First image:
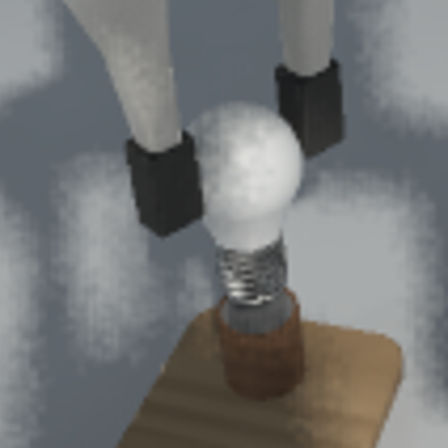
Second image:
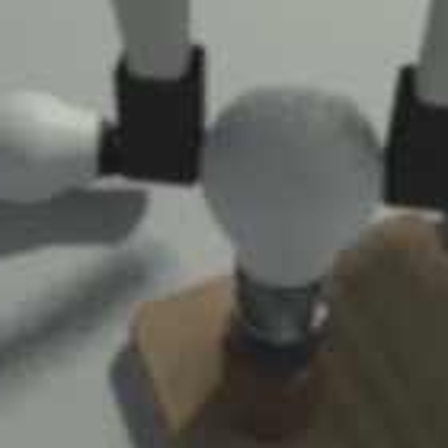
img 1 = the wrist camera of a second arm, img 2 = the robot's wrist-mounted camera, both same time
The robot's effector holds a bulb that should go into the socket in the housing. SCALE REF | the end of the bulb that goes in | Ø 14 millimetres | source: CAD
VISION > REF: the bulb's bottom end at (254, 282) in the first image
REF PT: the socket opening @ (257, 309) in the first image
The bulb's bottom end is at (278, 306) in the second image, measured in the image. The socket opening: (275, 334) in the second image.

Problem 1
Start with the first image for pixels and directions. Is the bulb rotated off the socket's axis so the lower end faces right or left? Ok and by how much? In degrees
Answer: 0.0°
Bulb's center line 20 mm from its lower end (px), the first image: (244, 203)
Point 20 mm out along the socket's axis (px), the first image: (247, 232)
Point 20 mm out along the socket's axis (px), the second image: (283, 252)
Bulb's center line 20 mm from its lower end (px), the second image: (287, 217)
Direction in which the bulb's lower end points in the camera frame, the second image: [-0.05, 0.78, 0.63]
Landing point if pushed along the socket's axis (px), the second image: (276, 334)
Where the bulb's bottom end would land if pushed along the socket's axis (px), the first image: (257, 309)
